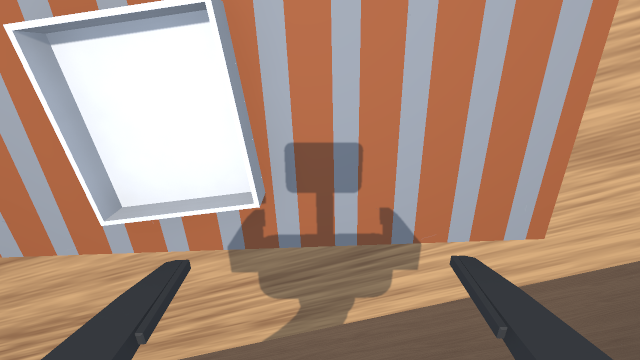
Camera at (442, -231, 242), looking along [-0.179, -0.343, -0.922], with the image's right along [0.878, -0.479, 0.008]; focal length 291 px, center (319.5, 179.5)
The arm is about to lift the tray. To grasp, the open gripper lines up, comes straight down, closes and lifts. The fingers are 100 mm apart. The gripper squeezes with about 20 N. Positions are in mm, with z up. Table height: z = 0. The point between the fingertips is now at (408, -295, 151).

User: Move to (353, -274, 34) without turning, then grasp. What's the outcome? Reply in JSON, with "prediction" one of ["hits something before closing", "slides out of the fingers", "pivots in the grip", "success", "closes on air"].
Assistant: {"prediction": "closes on air"}

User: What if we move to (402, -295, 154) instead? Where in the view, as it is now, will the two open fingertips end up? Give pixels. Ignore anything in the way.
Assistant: (172, 276) and (436, 272)

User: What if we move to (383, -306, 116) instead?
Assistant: (192, 252) and (382, 249)

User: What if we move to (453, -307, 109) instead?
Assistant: (310, 191) and (507, 188)

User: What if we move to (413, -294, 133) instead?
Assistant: (214, 231) and (442, 228)

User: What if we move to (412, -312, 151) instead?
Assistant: (225, 290) and (472, 286)

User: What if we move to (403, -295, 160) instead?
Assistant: (168, 285) and (446, 281)

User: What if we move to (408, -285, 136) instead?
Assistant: (190, 223) and (427, 220)
